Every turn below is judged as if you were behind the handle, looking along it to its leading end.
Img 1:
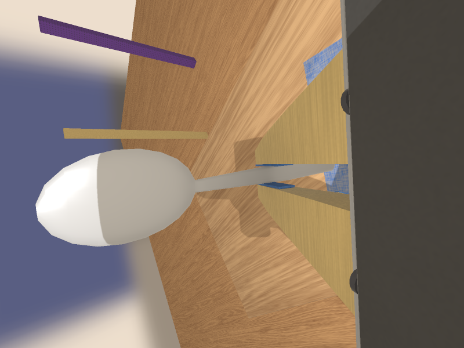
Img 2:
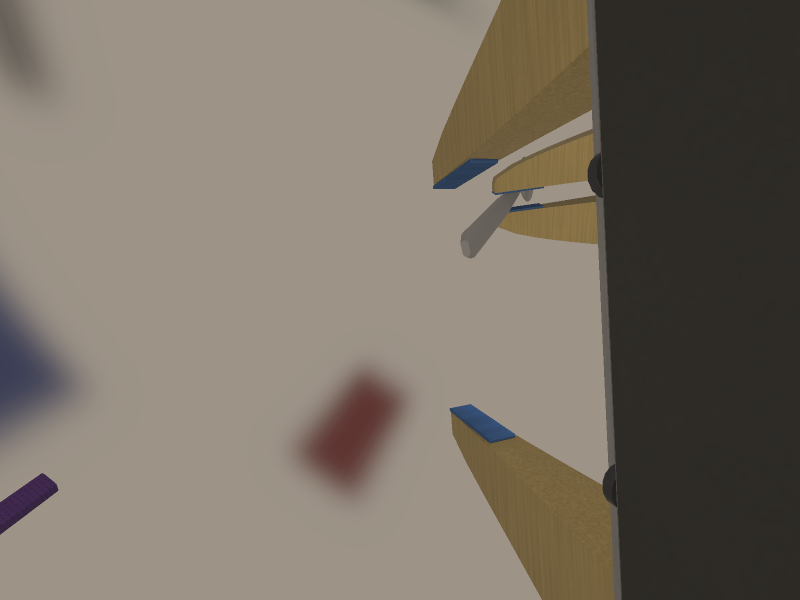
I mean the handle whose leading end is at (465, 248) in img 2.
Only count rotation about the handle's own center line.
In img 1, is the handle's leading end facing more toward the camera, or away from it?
away
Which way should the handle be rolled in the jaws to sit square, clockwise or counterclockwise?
counterclockwise
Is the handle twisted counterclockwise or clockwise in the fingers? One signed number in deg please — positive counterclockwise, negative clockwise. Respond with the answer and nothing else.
-8
